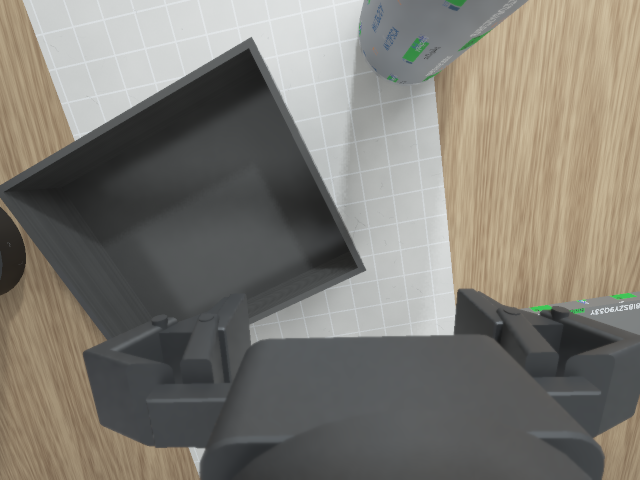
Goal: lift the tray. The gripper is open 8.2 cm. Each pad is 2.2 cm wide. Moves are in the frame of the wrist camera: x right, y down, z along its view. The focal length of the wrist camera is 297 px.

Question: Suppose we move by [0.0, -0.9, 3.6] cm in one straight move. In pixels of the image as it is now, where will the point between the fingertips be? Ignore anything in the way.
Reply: [344, 283]

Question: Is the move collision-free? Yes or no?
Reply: Yes

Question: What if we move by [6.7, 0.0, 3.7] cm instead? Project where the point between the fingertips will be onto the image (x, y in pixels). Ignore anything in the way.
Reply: [472, 300]

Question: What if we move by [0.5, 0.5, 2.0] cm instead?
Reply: [357, 318]

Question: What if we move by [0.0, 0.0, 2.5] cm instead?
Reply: [345, 305]

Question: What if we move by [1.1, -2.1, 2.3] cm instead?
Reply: [369, 261]
